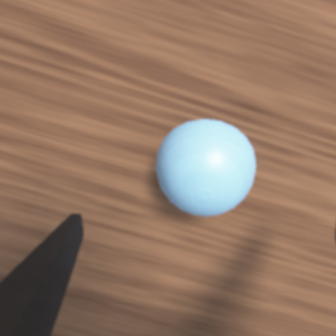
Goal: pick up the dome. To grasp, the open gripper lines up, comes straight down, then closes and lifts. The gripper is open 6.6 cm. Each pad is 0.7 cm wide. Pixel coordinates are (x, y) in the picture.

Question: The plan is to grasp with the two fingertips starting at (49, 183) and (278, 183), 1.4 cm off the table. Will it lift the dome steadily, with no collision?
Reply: No
